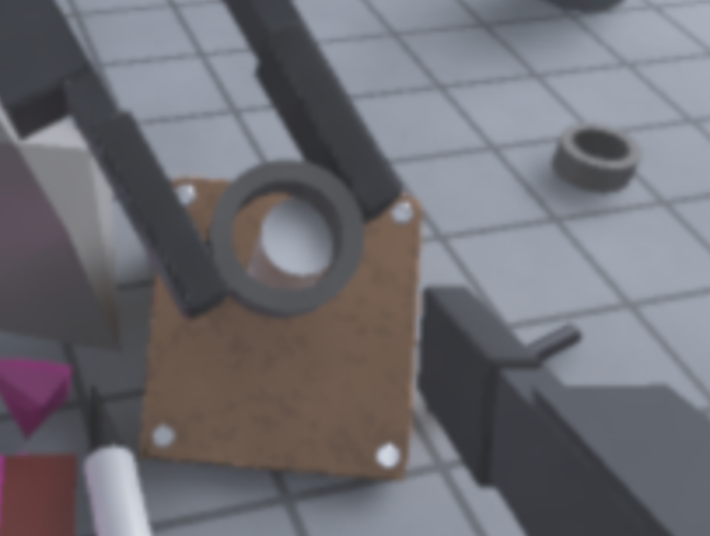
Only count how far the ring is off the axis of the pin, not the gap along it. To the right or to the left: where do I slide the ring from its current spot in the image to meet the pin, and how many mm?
To the right, 5 mm

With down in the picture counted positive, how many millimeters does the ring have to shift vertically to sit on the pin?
-3 mm
